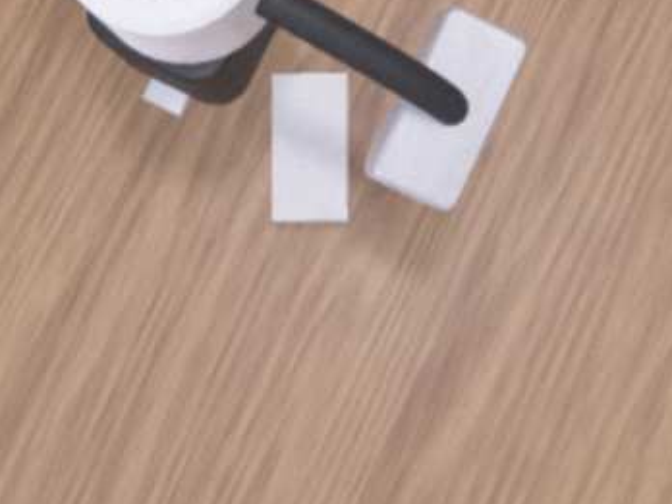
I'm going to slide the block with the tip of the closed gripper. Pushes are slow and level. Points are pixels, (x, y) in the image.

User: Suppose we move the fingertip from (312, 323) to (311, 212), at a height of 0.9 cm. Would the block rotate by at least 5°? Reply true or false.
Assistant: false
